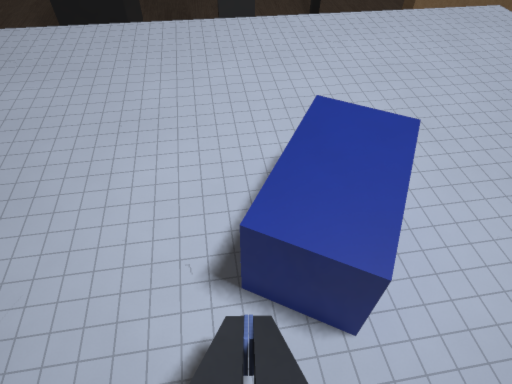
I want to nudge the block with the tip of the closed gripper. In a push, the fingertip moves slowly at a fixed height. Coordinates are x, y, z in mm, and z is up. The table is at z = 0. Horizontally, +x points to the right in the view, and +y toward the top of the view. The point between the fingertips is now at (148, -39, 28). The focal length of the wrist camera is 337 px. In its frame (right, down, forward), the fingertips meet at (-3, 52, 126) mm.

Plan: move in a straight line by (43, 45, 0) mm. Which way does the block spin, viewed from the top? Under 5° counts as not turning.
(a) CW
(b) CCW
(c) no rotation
b

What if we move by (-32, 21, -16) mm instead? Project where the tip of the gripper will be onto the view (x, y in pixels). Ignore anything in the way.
(176, 296)

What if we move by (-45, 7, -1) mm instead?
(132, 311)

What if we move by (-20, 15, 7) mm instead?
(198, 283)

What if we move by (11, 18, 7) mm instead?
(277, 278)

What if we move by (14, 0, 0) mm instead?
(286, 330)
